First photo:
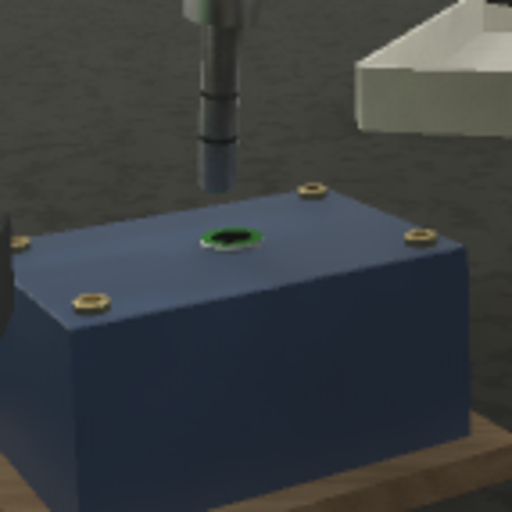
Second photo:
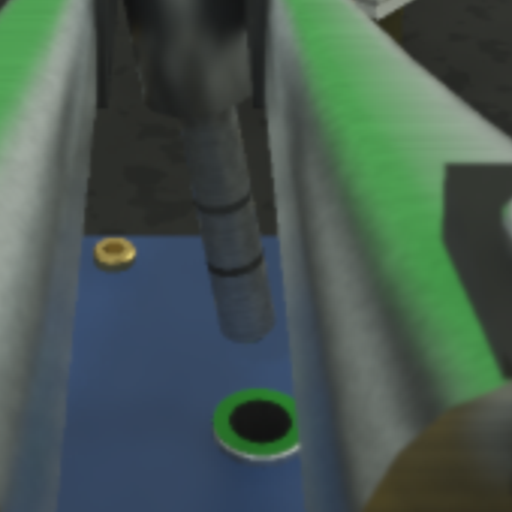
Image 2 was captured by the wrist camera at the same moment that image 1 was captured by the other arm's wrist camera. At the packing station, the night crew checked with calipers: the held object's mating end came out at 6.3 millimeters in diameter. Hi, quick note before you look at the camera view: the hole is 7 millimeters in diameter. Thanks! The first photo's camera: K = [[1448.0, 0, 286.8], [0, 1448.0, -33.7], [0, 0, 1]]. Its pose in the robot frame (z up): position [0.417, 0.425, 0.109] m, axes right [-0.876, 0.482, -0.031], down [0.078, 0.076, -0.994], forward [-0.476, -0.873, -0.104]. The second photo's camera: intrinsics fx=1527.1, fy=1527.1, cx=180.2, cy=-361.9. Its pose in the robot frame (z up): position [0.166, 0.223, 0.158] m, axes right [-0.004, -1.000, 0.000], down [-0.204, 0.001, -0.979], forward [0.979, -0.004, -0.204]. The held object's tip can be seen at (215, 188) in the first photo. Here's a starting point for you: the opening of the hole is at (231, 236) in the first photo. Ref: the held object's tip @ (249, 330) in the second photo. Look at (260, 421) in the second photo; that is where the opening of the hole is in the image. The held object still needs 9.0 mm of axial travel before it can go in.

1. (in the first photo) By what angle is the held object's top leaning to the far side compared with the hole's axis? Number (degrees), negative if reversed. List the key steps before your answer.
If it were straight, the held object would be seen about 75° from end-on
It's seen about 66° from end-on
Its top leans 75 - 66 = 9° to the near side, so its tip points to the far side
Final answer: -9
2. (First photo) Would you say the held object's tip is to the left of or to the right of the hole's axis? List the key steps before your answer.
Tip at (215, 188), hole at (231, 236)
Gap along the axis ≈ 9.0 mm
Pushed straight in, it lands at (217, 241)
Its miss has a component of 14.1 px left
Scale that way ≈ 6.03 px/mm
Offset = 14.1 / 6.03 = 2.3 mm
Final answer: left
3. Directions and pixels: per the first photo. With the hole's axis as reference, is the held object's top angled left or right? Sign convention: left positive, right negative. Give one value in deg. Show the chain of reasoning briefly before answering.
Tip at (215, 188)
30 mm back along its center line: (223, 14)
If it were straight, that would be at (209, 7)
The difference has a component of 13.8 px right
At about 6.23 px/mm, that's 13.8 / 6.23 = 2.2 mm
Its top leans asin(2.2 / 30) = 4° that way, so its tip points left
Final answer: -4
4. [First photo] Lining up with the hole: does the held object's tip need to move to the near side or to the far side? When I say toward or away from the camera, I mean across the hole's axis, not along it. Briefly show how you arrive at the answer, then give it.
The first photo: tip at (215, 188), hole at (231, 236)
The second photo: tip at (249, 330), hole at (260, 421)
Let g be the gap along the axis, d the offset away from the first photo's camera, and s the offset to the right in the first photo
s ≈ -2.3 mm
In the first photo it looks 7.9 mm out along the axis: 0.96 g + 0.28 d = 7.9
In the second photo it looks -1.4 mm across the axis (right is positive): 0.93 d - 0.38 s = -1.4
Solving: g = 8.9 mm, d = -2.4 mm
Final answer: far side
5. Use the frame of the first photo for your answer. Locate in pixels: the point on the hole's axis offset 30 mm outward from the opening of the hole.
(225, 59)
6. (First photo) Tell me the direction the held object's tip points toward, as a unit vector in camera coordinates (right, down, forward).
[-0.05, 0.96, 0.26]
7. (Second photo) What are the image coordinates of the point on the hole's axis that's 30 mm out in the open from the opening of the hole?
(263, 174)
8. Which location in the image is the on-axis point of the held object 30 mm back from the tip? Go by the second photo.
(201, 85)
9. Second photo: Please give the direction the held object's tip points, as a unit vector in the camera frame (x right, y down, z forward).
[0.18, 0.96, 0.20]
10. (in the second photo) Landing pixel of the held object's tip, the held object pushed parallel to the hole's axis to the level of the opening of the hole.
(248, 401)
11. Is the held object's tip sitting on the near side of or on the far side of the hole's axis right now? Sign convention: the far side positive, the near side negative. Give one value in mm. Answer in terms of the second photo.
3.1
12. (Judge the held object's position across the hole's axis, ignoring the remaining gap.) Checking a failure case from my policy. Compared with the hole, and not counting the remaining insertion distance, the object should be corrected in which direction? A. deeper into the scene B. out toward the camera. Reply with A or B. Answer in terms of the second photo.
B
